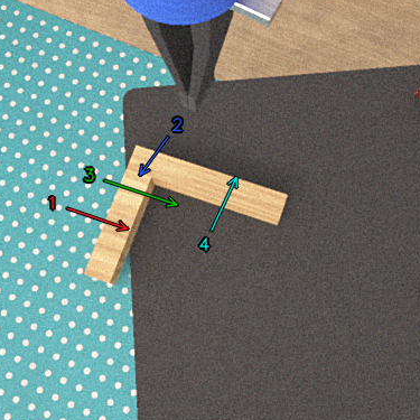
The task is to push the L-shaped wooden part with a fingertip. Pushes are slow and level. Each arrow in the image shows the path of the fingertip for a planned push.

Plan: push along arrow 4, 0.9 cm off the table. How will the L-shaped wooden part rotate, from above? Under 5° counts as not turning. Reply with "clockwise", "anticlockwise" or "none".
anticlockwise
